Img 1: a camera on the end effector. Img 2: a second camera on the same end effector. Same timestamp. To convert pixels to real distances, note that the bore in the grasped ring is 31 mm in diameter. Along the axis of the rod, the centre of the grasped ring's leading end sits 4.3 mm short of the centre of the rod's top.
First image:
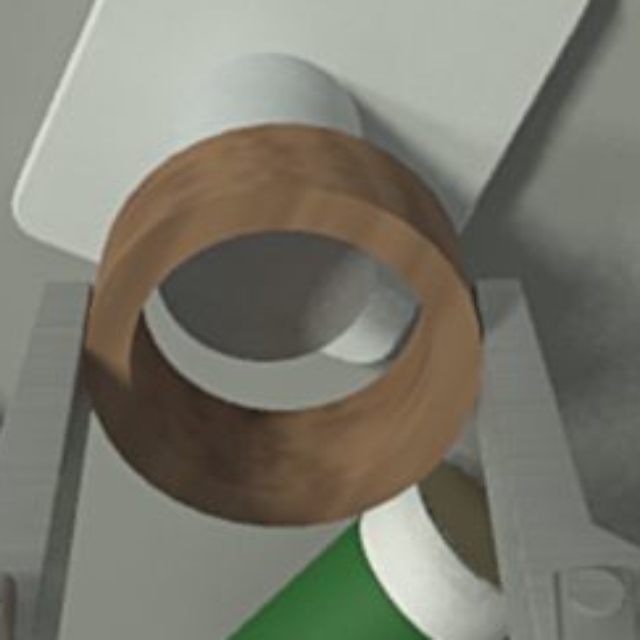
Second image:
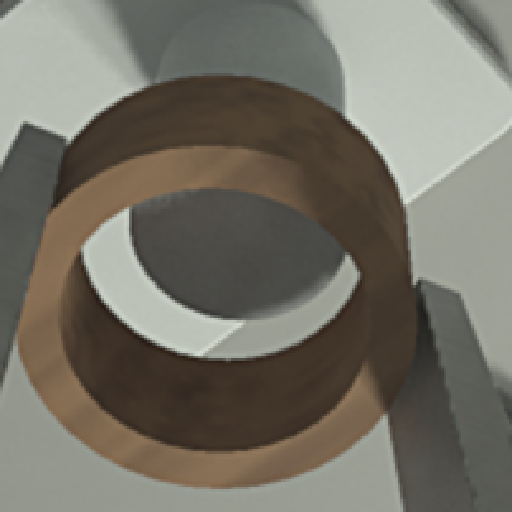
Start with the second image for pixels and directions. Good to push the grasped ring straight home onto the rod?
Yes. It's lined up and straight, so guide it straight on.
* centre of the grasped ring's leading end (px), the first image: (282, 290)
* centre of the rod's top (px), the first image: (265, 267)
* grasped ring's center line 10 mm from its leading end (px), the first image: (283, 338)
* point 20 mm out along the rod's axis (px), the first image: (263, 364)
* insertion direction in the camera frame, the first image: [-0.01, -0.43, 0.90]
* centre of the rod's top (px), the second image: (239, 226)
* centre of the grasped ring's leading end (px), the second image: (222, 238)
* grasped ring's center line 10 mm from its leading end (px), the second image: (217, 292)
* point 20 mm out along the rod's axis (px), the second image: (230, 337)
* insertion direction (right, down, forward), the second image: [0.03, -0.32, 0.95]
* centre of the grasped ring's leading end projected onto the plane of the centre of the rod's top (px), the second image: (225, 217)
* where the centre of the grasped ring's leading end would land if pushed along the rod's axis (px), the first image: (282, 271)
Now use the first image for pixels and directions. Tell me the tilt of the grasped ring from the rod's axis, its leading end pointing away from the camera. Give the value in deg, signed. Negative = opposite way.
0.0
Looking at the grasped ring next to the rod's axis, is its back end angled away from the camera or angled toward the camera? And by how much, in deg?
0.0°
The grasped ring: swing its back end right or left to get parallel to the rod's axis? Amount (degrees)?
0.0°
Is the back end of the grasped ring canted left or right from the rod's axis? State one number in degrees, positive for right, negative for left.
0.0
